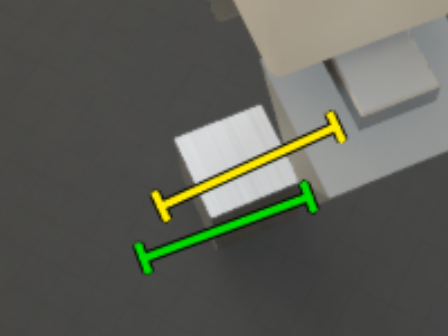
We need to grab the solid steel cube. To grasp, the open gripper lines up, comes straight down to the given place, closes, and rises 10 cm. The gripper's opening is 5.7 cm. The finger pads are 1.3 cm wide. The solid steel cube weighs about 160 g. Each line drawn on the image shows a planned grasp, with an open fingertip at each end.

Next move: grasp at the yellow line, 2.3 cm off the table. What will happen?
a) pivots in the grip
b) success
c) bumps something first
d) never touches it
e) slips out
b
